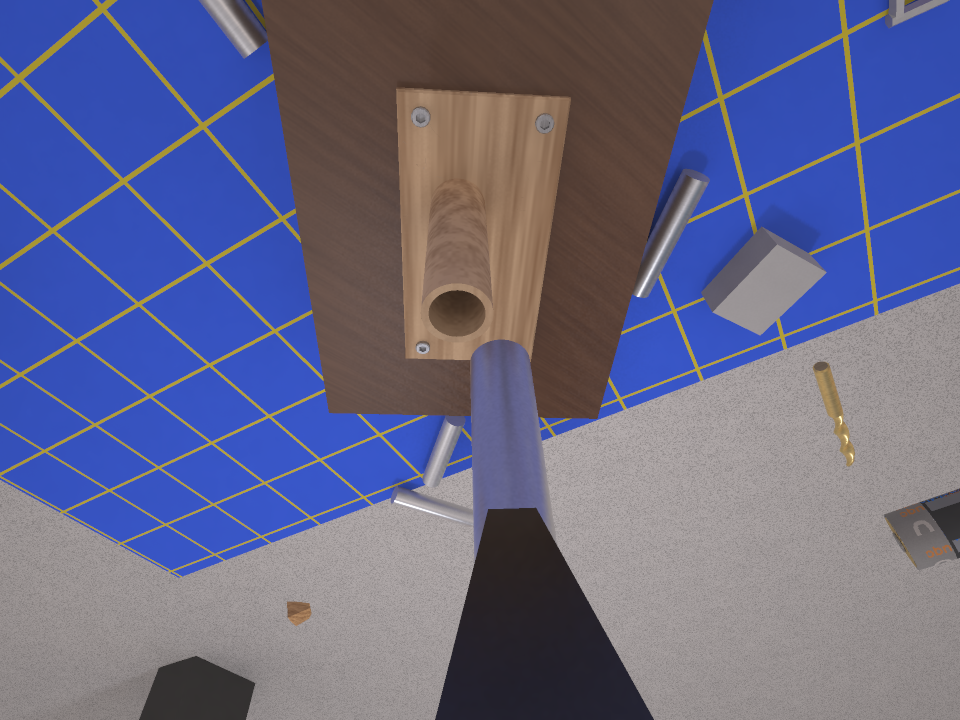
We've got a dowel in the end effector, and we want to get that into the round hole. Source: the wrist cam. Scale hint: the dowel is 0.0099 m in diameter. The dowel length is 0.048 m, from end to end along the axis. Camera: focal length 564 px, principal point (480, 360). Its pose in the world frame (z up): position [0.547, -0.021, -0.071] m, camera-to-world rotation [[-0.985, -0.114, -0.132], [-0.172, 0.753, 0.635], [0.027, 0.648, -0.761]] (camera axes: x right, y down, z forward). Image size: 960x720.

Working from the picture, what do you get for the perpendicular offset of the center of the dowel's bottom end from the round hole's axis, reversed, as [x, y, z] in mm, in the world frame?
[6.6, 4.0, 0.0]

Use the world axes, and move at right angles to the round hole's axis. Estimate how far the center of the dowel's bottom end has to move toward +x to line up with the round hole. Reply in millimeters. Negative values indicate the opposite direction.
6.6

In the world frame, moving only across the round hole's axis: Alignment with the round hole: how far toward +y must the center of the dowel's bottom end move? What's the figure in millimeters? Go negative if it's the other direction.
4.0

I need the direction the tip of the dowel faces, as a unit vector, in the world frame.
[0.00, 0.01, -1.00]

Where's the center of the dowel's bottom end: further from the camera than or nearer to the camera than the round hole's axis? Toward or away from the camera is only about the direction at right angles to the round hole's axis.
nearer

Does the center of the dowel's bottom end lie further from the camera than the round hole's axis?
no

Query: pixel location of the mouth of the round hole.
(457, 314)

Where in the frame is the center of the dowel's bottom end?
(499, 363)

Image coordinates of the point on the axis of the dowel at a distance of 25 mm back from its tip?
(510, 487)

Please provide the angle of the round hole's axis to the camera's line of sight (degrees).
35.7 degrees

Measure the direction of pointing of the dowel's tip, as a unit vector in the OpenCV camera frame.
[-0.03, -0.64, 0.77]

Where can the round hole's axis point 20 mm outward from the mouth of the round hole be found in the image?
(456, 385)

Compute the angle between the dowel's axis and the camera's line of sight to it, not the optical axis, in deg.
40.5 degrees

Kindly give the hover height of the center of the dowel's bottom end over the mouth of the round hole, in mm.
17.8 mm

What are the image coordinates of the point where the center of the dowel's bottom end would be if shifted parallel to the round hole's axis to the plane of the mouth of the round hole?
(494, 301)

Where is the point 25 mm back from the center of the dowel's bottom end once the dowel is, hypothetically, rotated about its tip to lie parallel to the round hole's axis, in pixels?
(510, 488)
